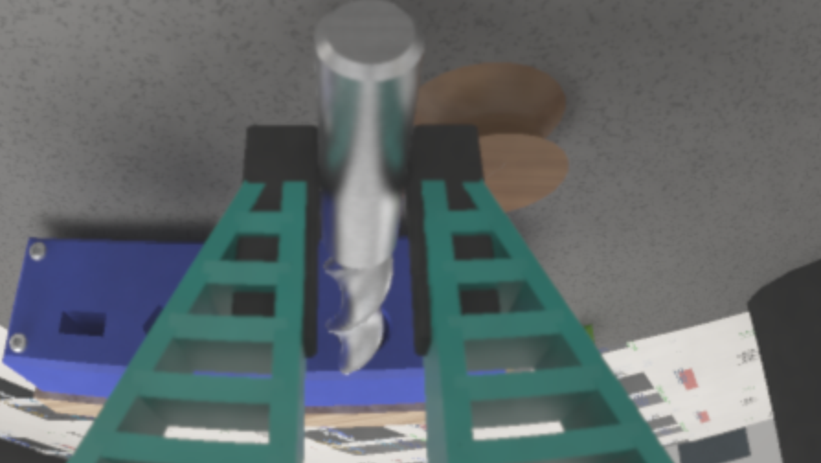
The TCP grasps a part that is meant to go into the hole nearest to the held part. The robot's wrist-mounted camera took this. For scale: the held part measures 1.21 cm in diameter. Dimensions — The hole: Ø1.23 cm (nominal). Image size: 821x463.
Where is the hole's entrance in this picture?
(363, 327)
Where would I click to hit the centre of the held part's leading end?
(353, 351)
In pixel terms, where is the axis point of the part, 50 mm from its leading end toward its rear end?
(358, 264)
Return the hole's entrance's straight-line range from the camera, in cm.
18.4 cm
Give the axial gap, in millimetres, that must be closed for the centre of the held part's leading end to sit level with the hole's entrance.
5.4 mm
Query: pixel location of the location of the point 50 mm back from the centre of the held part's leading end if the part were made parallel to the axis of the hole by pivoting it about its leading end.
(335, 265)
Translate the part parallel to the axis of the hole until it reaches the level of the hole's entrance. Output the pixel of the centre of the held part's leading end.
(354, 357)
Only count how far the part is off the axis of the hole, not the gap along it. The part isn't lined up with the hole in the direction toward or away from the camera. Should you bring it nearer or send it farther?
Farther
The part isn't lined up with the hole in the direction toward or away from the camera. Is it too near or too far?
Too near
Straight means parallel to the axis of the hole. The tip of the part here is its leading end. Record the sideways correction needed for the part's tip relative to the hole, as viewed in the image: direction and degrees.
Right, 4.5°
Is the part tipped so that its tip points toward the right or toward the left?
Its tip points toward the left.
